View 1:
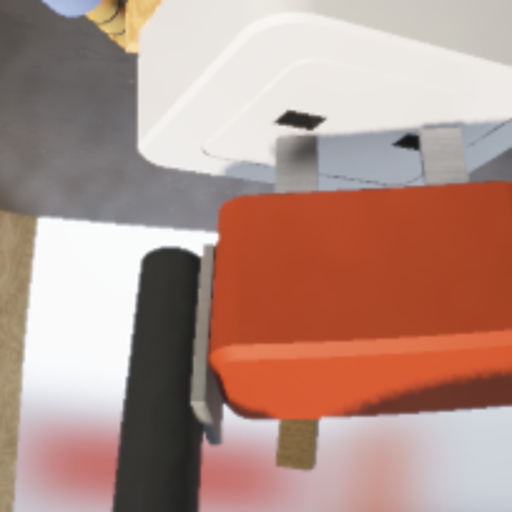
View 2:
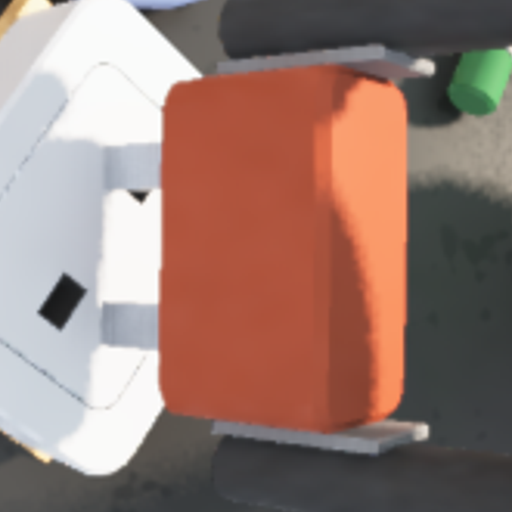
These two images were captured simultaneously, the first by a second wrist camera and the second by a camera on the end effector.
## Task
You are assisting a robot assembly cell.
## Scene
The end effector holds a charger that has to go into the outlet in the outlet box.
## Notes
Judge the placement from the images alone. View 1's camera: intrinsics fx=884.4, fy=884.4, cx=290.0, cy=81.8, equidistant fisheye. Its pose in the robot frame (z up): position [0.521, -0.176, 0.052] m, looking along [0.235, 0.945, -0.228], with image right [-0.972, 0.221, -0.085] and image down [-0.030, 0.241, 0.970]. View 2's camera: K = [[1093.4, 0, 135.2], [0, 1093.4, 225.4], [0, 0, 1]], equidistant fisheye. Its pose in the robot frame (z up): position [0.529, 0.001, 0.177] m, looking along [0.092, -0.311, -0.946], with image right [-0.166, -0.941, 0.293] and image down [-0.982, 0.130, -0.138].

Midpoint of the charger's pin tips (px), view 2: [109, 245]

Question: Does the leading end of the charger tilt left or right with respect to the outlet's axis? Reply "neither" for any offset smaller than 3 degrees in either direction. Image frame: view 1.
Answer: neither

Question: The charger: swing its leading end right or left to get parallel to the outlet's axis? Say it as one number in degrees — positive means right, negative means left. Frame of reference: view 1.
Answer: -2.3
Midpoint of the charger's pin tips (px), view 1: [368, 138]
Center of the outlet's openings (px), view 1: [361, 132]
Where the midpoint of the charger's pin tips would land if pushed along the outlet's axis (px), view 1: [367, 130]
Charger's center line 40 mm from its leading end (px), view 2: [356, 249]
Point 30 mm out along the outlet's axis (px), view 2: [230, 253]
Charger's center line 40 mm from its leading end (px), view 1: [384, 373]

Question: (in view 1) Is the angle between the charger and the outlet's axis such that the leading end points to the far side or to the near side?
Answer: Far side
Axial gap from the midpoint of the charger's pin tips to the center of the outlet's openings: 1.4 mm
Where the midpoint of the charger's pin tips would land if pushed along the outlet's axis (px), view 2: [105, 245]

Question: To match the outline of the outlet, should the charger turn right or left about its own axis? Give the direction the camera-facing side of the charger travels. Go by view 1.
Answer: Right

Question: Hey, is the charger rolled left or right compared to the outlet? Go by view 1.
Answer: Left

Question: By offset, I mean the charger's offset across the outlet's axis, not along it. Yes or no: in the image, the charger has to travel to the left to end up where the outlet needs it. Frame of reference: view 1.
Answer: Yes

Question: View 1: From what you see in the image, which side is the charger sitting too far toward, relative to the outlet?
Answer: The right
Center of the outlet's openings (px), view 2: [103, 238]
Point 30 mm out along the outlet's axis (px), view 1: [383, 320]

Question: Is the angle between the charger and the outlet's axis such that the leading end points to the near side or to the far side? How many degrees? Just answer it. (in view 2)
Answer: Near side, 16.1 degrees

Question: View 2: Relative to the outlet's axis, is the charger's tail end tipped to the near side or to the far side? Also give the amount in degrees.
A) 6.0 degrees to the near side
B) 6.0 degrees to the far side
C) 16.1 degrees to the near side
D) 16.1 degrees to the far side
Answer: D

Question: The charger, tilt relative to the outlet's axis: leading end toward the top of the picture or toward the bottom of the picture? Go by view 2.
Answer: Down

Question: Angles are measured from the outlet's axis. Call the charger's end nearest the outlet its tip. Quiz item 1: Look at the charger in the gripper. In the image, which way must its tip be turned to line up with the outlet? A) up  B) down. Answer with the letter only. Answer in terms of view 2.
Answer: A
